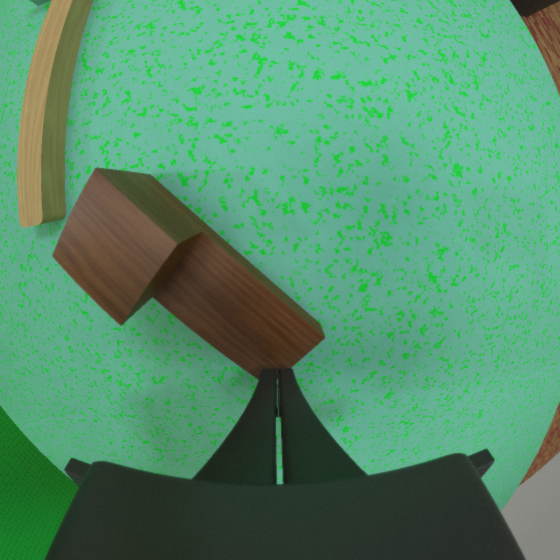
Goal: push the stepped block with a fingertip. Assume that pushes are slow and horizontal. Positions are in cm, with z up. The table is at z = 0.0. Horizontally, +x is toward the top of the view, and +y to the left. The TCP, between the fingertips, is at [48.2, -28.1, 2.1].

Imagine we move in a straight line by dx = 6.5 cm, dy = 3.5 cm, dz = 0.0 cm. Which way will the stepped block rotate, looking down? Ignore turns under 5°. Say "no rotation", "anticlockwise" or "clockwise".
anticlockwise

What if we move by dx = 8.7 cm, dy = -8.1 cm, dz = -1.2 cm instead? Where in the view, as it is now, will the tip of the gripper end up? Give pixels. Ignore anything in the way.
[451, 179]

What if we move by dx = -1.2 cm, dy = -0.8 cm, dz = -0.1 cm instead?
[294, 391]

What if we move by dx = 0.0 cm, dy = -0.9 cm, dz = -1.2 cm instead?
[296, 358]

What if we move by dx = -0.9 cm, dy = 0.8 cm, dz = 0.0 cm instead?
[259, 388]

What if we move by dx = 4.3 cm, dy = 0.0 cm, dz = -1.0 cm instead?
[276, 273]
